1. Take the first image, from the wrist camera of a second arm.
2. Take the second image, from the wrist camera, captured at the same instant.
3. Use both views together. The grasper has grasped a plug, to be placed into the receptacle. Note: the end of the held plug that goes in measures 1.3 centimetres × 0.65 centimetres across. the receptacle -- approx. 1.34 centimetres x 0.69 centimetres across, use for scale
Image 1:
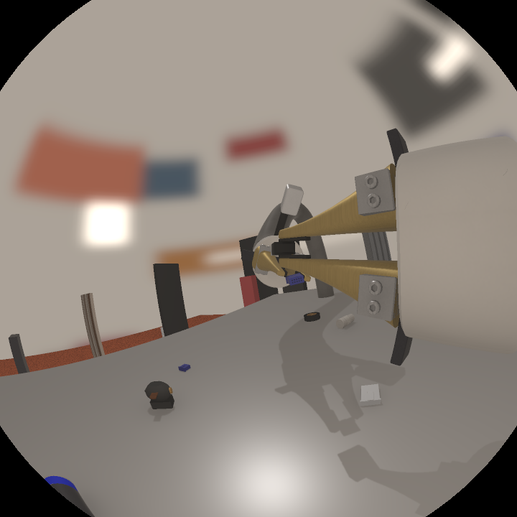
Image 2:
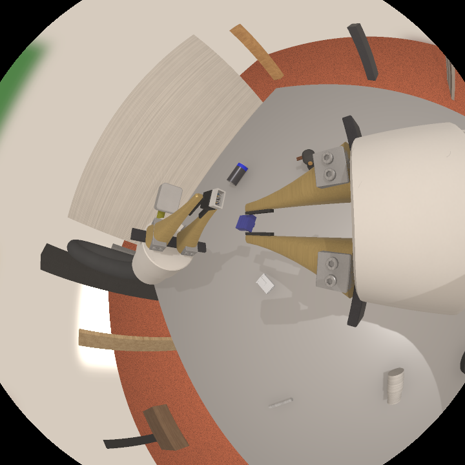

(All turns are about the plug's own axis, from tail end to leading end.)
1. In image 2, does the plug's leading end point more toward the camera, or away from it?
away
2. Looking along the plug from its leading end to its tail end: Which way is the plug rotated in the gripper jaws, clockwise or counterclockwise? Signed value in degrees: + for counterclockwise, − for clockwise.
25
